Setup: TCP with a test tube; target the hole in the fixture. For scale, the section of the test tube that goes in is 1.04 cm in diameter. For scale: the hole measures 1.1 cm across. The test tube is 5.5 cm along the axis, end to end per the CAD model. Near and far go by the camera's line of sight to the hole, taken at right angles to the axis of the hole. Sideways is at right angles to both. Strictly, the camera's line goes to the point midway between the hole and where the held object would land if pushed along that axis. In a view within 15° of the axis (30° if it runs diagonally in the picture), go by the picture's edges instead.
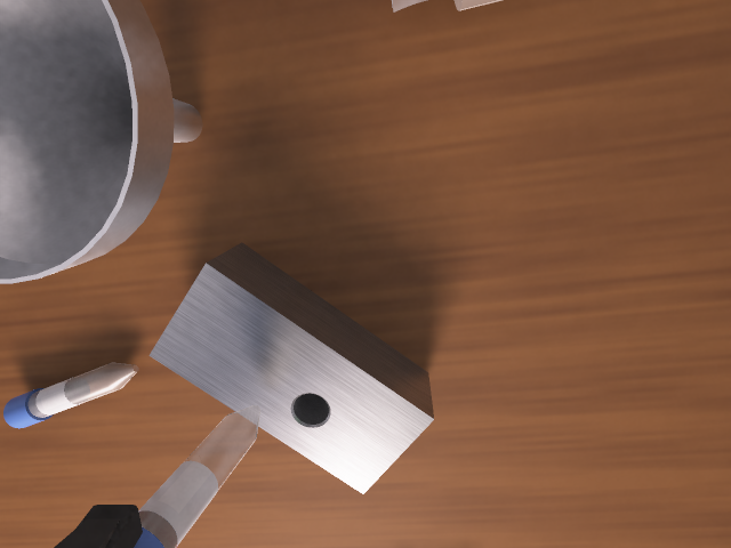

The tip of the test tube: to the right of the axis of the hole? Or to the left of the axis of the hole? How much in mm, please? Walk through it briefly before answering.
Tip at [256, 409], hole at [310, 410]
Gap along the axis ≈ 6.1 mm
Pushed straight in, it lands at [263, 396]
Its miss has a component of 48.8 px to the left
Scale that way ≈ 3.3 px/mm
Offset = 48.8 / 3.3 = 14.8 mm
Answer: left, 14.8 mm
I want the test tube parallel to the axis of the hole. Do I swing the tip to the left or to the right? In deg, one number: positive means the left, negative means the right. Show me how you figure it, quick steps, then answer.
Tip at [256, 409]
30 mm back along its center line: [189, 489]
If it were straight, that would be at [210, 491]
The difference has a component of 20.0 px to the left
At about 4.56 px/mm, that's 20.0 / 4.56 = 4.4 mm
Its back end leans asin(4.4 / 30) = 8° that way, so its tip points to the right
Answer: 8
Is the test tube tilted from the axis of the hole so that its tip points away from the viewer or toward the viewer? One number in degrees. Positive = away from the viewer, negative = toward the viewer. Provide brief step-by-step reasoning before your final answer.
Tip at [256, 409]
30 mm back along its center line: [189, 489]
If it were straight, that would be at [210, 491]
The difference has a component of 8.6 px away from the viewer
At about 3.47 px/mm, that's 8.6 / 3.47 = 2.5 mm
Its back end leans asin(2.5 / 30) = 5° that way, so its tip points toward the viewer
Answer: -5
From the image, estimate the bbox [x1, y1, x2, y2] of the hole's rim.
[293, 394, 328, 425]
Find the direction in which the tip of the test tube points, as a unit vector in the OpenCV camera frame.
[0.25, -0.29, 0.92]
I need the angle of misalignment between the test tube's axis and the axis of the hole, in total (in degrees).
10°
